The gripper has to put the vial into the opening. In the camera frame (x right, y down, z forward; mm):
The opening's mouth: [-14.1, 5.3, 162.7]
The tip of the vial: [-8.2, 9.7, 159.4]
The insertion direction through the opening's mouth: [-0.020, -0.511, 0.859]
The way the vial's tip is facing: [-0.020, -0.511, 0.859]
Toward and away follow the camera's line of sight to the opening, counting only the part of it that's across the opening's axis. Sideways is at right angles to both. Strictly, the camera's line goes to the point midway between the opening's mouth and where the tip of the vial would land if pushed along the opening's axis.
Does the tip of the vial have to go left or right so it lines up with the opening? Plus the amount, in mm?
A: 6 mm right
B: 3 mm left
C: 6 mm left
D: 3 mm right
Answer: C
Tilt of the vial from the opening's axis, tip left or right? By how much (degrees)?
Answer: 0°
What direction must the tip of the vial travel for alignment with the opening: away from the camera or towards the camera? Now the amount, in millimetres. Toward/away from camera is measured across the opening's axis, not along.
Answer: towards, 2 mm
